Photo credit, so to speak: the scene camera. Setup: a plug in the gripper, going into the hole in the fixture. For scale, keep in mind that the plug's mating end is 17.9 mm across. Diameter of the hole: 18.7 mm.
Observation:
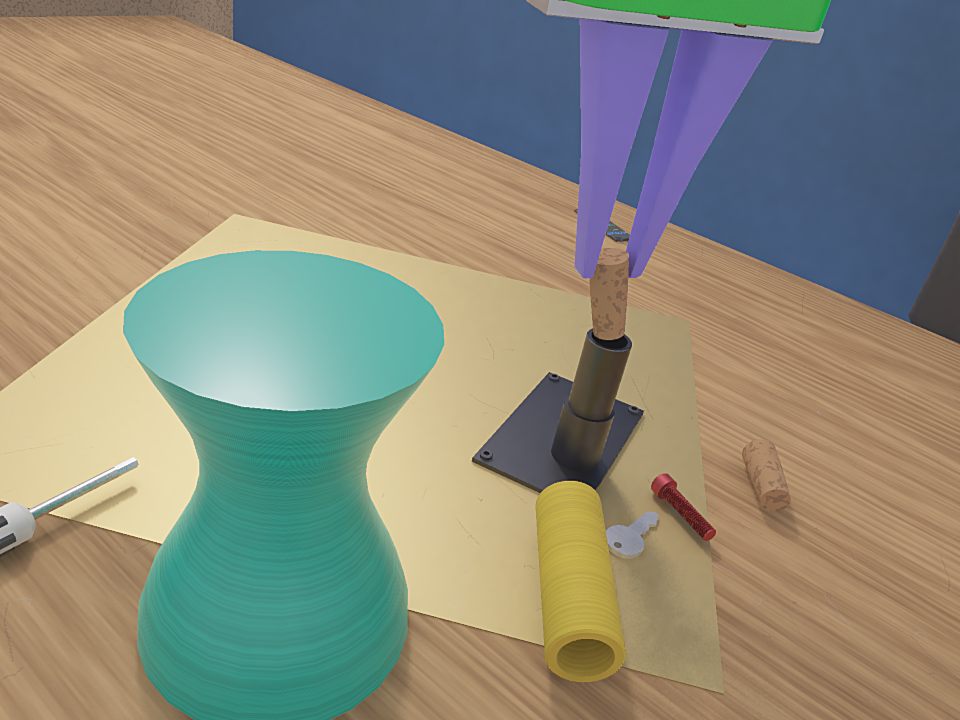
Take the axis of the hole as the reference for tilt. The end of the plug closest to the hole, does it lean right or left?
It leans right.

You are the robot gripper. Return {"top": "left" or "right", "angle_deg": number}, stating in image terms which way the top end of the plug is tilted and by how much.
{"top": "left", "angle_deg": 13.9}

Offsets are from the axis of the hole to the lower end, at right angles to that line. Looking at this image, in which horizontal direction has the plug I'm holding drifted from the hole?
To the left.

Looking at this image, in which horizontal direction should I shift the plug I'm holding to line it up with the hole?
To the right.

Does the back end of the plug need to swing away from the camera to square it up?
Yes

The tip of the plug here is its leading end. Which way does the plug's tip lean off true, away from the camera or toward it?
Away
